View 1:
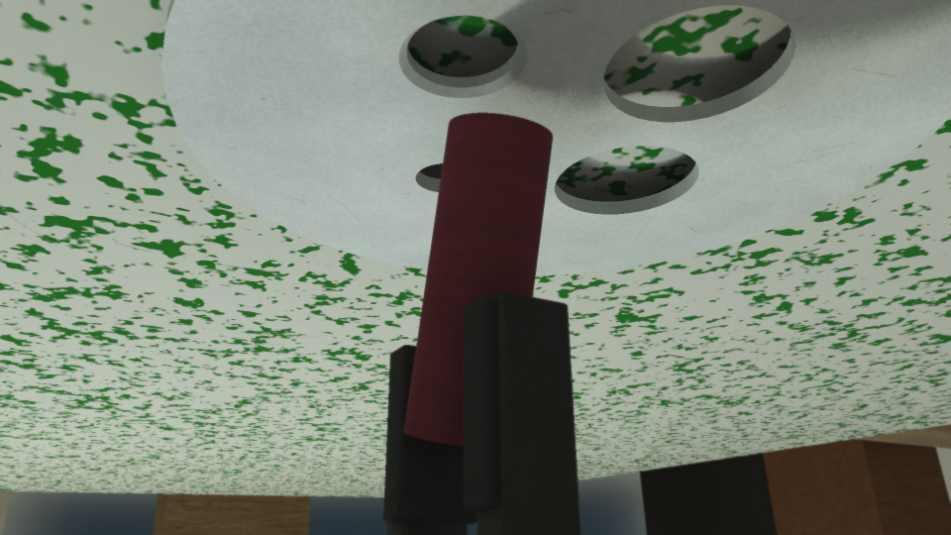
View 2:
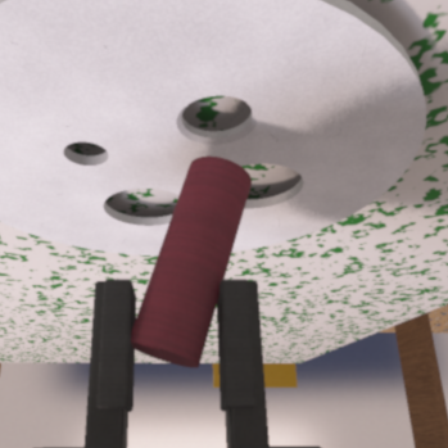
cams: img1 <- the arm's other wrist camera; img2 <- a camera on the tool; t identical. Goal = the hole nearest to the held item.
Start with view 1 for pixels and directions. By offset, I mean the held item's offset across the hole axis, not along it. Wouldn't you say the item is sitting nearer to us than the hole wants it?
No
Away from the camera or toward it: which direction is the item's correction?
Toward the camera.
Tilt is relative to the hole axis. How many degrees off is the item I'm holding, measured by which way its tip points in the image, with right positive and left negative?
10°
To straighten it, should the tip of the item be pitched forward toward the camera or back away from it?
The tip should be pitched back away from the camera.
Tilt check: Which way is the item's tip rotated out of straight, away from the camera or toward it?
The tip is rotated 15° toward the camera.
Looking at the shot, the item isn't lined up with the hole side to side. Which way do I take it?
Left
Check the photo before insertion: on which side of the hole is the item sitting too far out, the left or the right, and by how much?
The right, 6 mm
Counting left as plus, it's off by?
-6 mm
